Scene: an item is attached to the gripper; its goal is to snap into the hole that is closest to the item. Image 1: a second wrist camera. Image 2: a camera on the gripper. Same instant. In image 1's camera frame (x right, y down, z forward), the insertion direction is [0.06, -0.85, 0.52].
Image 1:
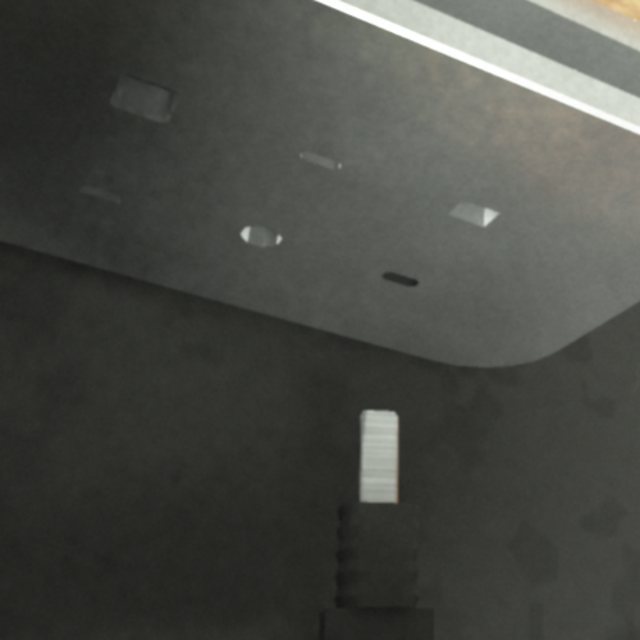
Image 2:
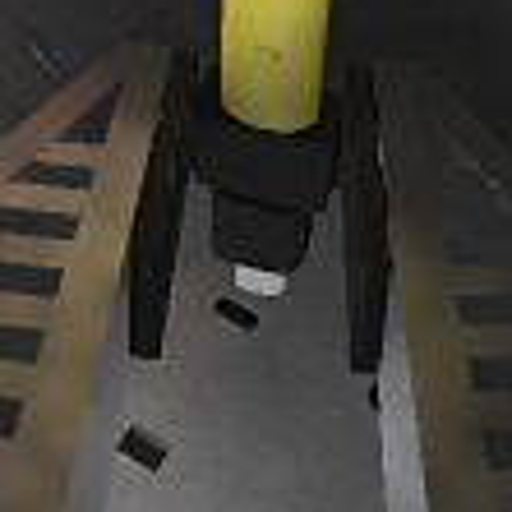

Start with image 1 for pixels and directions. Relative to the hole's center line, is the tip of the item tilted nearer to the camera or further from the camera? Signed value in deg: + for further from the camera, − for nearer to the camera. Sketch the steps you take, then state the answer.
Tip at (378, 412)
20 mm back along its center line: (376, 598)
If it were straight, that would be at (360, 594)
The difference has a component of 3.9 px further from the camera
At about 1.93 px/mm, that's 3.9 / 1.93 = 2.0 mm
Its rear end leans asin(2.0 / 20) = 6° that way, so its tip points nearer to the camera
Final answer: -6

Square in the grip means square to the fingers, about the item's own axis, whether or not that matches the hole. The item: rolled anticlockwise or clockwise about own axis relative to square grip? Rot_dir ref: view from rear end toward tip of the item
Clockwise

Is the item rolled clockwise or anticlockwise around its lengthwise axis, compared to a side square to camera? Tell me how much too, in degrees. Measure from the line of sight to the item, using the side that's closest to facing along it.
Clockwise, 10°

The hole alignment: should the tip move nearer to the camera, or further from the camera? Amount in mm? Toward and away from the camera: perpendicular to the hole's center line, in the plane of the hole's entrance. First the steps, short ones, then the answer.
Image 1: tip at (378, 412), hole at (400, 279)
Image 2: tip at (259, 286), hole at (236, 313)
Let g be the gap along the axis, d the offset away from image 1's camera, and s the offset to the right in image 1
s ≈ -1.0 mm
In image 1 it looks 15.4 mm out along the axis: 0.88 g + 0.48 d = 15.4
In image 2 it looks 3.2 mm out along the axis: 0.35 g + 0.93 d - 0.1 s = 3.2
Solving: g = 19.7 mm, d = -4.1 mm
Final answer: Further, 4.1 mm

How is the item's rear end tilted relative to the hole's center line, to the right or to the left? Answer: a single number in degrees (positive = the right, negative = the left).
5

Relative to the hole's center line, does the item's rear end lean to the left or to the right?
Right

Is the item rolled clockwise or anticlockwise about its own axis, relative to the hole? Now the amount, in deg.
Anticlockwise, 15°
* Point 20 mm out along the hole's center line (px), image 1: (386, 428)
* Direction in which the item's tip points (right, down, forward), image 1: [-0.02, -0.90, 0.43]
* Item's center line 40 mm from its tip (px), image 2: (273, 42)
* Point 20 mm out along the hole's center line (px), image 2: (253, 247)
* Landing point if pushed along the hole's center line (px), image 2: (241, 347)
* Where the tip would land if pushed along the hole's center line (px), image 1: (393, 263)
